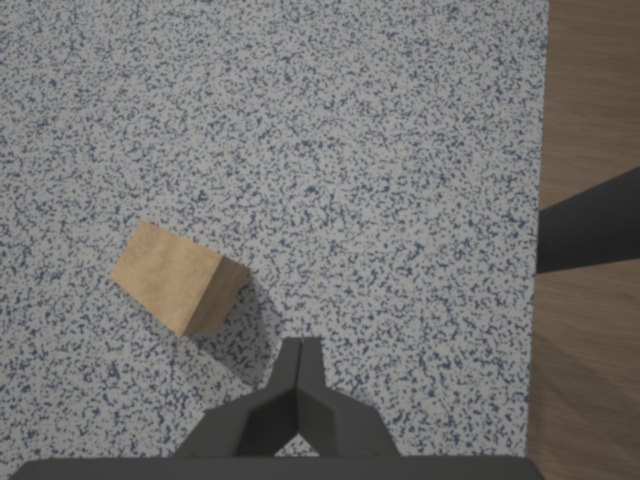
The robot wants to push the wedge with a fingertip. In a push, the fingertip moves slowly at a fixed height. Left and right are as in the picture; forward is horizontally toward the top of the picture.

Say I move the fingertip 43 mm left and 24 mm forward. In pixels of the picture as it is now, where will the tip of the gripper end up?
(197, 295)

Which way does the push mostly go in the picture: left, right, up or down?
left

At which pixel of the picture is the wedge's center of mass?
(183, 277)

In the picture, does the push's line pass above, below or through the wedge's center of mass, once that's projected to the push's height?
Through it

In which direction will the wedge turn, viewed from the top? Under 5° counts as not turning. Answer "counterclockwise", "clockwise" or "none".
none

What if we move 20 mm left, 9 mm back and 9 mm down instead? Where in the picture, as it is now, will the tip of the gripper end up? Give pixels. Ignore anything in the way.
(256, 377)

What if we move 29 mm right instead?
(379, 358)

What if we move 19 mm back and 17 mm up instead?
(298, 431)

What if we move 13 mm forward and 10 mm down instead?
(305, 322)

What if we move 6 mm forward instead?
(303, 342)

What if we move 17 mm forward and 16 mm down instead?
(306, 312)

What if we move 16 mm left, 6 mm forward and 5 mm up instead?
(258, 342)
